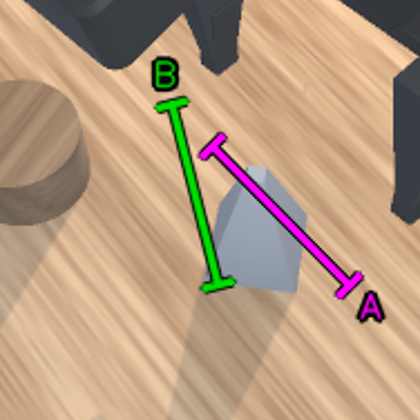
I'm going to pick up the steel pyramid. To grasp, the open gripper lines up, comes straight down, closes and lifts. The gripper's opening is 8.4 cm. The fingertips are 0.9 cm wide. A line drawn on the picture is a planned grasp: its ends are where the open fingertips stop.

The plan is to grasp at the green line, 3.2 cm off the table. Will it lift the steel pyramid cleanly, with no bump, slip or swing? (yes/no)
no
